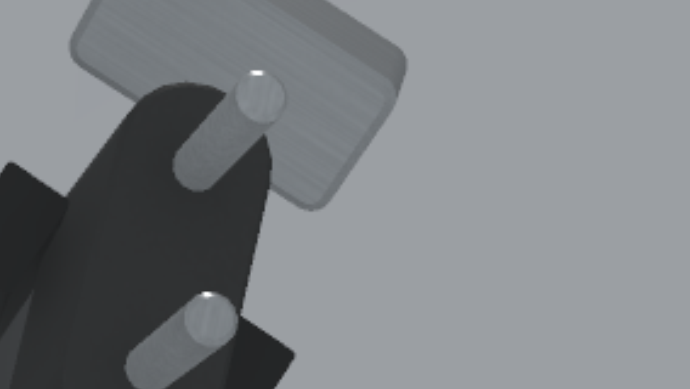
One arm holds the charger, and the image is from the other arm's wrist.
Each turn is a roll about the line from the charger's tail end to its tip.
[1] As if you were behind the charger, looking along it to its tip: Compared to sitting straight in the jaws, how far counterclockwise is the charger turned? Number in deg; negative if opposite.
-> -19

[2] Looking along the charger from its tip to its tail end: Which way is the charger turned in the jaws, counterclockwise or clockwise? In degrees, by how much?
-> 19° counterclockwise
